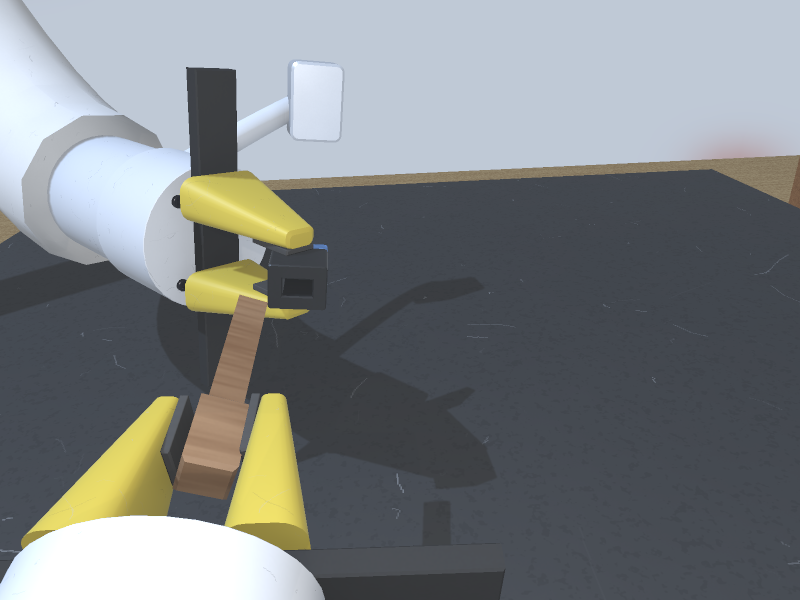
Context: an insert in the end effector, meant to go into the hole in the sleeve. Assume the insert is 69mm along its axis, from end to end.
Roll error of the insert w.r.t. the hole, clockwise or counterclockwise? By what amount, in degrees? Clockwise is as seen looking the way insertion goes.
16° clockwise

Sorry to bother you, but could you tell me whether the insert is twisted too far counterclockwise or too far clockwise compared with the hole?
Clockwise

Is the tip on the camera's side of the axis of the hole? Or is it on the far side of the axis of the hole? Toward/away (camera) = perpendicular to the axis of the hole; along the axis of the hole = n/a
Far side

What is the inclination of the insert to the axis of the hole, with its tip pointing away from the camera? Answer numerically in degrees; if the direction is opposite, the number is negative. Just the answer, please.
-13

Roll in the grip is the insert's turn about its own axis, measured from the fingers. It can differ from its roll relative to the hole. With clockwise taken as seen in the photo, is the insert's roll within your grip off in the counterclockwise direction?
No

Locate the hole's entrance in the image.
[297, 288]

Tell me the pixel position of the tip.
[251, 304]

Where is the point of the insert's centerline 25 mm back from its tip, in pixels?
[238, 355]

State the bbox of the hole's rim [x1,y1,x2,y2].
[282, 279, 312, 297]

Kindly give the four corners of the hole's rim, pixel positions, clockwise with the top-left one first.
[282, 279], [312, 280], [312, 297], [282, 296]

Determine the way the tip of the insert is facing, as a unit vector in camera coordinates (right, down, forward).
[-0.04, -0.59, 0.81]

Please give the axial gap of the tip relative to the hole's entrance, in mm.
8.6

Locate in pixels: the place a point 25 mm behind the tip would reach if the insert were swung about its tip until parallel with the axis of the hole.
[241, 340]

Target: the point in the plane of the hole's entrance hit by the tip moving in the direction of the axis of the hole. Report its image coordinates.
[254, 294]

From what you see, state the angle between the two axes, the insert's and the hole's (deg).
13
